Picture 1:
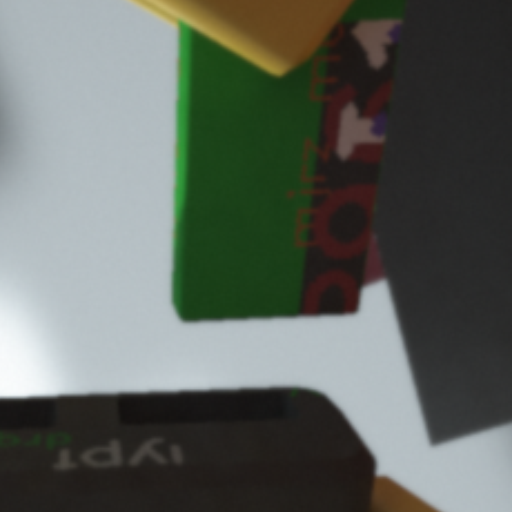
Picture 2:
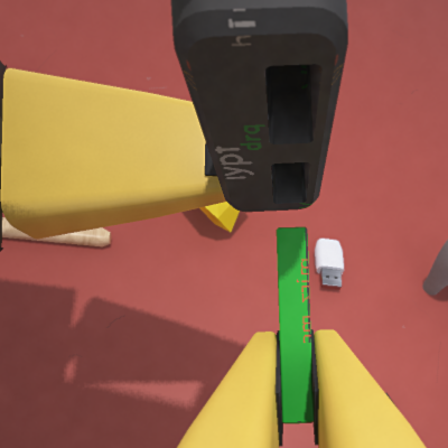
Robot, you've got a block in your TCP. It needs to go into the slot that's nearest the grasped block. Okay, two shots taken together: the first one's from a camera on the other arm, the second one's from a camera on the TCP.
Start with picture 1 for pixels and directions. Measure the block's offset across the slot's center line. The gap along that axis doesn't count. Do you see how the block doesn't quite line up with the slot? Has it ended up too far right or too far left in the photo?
It's ended up too far right.
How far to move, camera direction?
1 mm toward the camera.
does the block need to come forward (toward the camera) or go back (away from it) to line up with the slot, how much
forward, 1 mm
